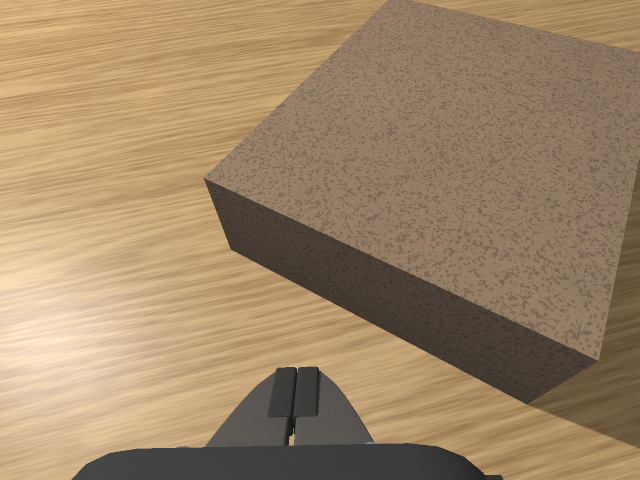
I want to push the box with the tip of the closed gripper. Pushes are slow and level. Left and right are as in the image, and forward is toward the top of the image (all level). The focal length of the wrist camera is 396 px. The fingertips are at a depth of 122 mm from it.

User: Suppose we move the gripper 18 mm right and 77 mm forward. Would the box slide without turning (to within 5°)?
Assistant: No

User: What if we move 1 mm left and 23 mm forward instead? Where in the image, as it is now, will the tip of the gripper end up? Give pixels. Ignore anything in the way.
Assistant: (298, 309)

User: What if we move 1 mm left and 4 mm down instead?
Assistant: (296, 380)
